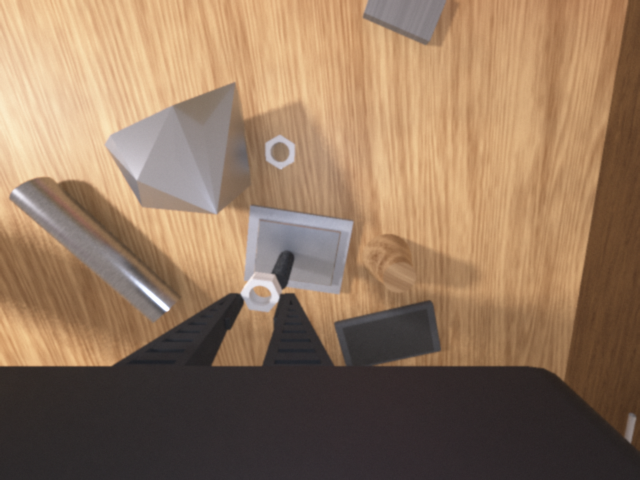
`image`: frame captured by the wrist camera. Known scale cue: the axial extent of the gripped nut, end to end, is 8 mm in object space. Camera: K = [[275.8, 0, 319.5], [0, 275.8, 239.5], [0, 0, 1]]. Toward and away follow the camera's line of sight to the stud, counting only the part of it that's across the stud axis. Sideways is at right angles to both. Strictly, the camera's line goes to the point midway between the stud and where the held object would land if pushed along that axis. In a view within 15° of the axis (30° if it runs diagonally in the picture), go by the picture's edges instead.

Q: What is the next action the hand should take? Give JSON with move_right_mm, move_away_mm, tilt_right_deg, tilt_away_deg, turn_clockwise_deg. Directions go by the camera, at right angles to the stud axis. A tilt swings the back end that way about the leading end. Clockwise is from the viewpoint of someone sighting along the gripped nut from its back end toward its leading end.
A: {"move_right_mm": 5.5, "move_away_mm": -5.1, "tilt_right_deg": -1, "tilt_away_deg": 0, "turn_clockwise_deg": 0}
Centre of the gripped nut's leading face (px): (263, 287)
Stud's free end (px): (278, 282)
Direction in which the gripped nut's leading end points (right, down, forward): [0.00, -0.29, 0.96]
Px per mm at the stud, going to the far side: 1.8
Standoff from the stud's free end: 1.0 mm
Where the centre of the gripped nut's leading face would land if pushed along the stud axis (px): (264, 286)
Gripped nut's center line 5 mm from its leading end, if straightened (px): (261, 292)
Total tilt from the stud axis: 1°
